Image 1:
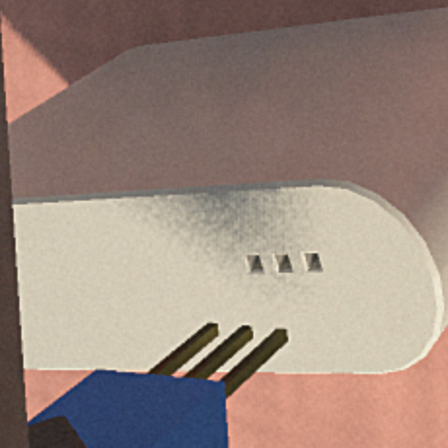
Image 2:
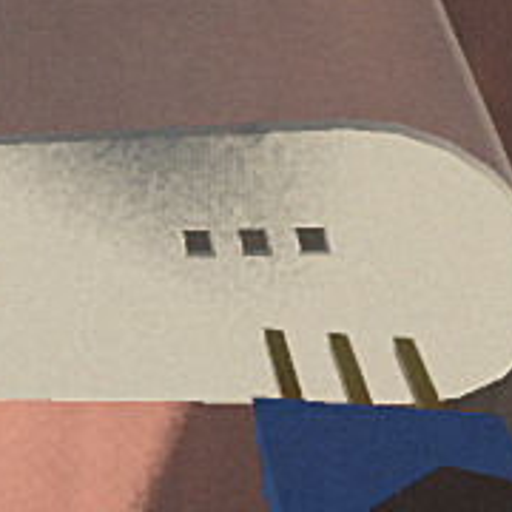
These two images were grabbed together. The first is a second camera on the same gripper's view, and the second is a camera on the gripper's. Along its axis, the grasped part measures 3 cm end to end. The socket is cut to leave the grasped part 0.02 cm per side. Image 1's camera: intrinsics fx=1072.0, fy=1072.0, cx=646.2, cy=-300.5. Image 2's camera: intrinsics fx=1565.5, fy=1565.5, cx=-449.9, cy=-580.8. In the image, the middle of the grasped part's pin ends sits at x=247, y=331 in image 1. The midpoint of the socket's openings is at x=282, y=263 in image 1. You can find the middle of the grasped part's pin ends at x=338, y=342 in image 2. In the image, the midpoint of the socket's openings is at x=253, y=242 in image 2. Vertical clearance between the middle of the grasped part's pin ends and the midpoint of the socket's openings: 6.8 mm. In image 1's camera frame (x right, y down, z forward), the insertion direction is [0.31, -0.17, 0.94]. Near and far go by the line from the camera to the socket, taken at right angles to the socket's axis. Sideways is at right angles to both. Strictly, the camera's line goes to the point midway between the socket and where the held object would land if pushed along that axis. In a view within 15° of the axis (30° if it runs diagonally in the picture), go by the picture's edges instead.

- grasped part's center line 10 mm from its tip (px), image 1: x=129, y=435
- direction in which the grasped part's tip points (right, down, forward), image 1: [0.28, 0.01, 0.96]
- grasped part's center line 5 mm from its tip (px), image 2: x=363, y=412
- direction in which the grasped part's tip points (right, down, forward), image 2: [0.28, 0.01, 0.96]
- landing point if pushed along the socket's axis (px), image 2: x=315, y=237
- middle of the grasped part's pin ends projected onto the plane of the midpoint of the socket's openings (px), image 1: x=313, y=260
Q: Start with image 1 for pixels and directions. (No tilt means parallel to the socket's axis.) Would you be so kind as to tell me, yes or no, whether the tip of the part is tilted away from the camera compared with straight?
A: Yes
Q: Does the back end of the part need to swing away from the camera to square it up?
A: Yes
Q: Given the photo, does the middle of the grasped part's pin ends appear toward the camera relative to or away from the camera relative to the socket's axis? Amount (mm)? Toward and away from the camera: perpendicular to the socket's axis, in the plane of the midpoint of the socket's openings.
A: toward, 2.3 mm
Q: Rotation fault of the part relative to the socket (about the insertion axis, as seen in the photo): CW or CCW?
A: CW
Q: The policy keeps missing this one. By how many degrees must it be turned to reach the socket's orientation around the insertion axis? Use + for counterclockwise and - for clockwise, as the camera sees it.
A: 7°
